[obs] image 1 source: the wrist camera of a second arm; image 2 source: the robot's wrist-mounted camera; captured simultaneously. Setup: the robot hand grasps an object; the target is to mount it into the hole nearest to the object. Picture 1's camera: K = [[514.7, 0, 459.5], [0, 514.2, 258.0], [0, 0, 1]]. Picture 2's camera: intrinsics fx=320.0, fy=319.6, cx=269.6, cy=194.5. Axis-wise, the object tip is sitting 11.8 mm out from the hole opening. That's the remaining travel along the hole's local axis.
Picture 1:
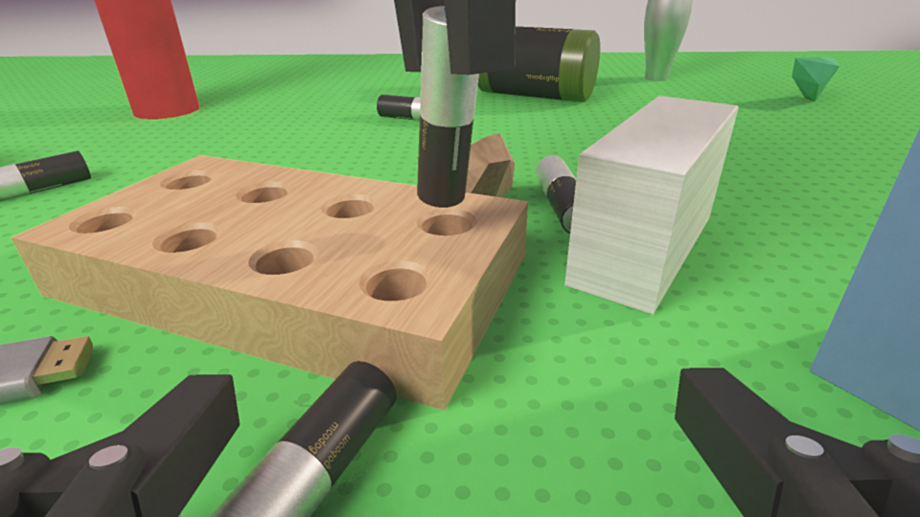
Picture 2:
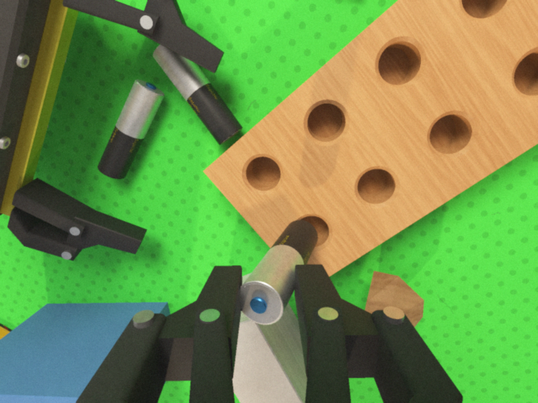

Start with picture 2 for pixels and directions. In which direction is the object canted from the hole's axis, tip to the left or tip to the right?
Right
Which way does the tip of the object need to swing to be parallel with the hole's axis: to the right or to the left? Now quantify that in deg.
Left, 11 deg
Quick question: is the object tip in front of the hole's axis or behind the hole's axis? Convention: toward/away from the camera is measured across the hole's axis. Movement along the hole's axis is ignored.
In front
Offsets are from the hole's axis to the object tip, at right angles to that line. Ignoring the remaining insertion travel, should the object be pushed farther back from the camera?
Yes.
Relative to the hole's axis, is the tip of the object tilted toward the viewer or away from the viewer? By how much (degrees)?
Toward, 1 deg
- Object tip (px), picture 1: (441, 194)
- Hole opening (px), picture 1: (446, 221)
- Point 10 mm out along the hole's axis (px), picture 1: (445, 192)
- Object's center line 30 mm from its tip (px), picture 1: (448, 97)
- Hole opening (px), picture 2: (311, 233)
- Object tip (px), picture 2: (301, 235)
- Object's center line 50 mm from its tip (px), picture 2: (259, 304)
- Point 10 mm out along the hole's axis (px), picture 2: (311, 242)
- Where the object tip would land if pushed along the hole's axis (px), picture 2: (302, 224)
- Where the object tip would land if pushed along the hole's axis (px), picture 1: (442, 229)
